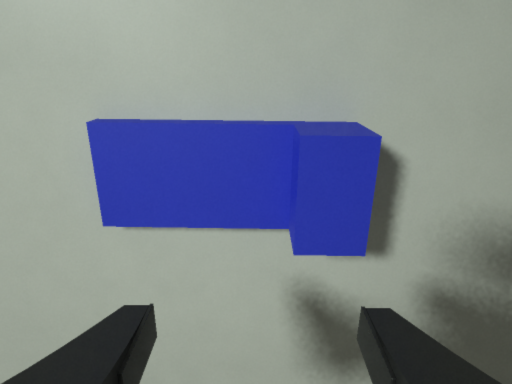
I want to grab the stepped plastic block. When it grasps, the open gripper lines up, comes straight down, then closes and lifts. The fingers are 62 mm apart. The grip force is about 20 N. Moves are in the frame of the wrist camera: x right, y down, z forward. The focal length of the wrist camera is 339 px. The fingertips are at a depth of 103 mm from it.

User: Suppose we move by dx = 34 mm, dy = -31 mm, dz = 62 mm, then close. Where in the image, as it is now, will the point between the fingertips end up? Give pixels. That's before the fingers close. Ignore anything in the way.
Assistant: (326, 210)

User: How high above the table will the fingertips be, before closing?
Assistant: 23 mm

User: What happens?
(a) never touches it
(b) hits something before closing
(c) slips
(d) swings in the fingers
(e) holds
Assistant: e

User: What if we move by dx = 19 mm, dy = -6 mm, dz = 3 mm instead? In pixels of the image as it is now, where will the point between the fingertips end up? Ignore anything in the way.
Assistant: (318, 297)

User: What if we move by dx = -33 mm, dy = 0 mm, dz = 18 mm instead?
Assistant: (163, 302)
